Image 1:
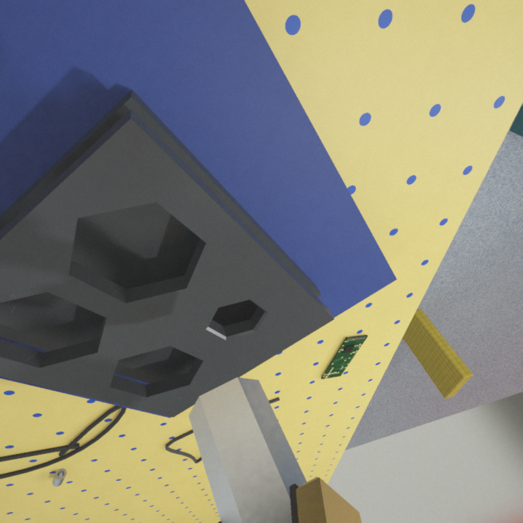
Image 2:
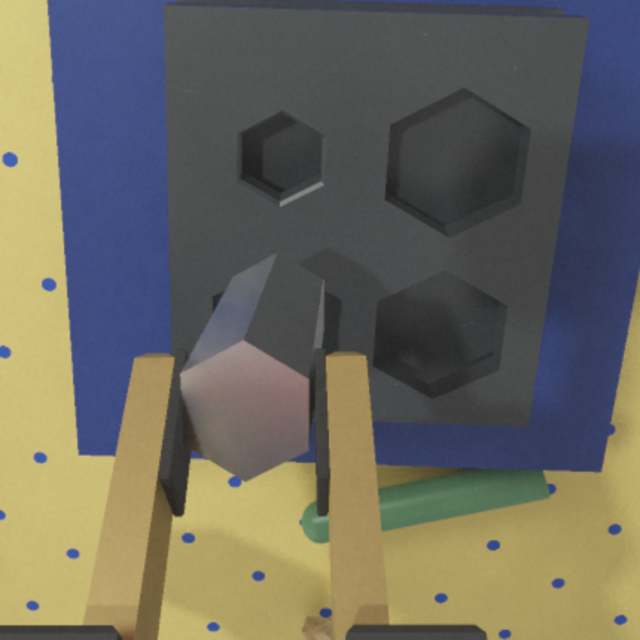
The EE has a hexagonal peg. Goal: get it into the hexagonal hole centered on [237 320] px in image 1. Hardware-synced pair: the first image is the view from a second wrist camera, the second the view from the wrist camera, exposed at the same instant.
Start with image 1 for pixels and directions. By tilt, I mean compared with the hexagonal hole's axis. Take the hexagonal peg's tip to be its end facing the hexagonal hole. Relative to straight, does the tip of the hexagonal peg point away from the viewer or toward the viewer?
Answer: toward
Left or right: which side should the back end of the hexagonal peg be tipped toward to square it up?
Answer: Left
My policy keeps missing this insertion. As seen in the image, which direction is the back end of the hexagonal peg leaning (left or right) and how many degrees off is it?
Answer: Right, 10 degrees
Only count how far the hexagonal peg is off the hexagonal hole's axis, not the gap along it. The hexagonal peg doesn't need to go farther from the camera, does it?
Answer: Yes, it does.
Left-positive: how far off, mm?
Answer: 11.1 mm
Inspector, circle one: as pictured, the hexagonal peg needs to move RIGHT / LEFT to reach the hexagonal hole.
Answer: Right
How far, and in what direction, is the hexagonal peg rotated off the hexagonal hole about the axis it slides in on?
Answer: 3 degrees counterclockwise
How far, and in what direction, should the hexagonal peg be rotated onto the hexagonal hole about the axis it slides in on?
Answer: 3 degrees clockwise
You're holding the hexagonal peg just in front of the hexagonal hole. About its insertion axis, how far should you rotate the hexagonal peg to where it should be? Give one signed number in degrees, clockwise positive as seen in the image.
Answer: +3°
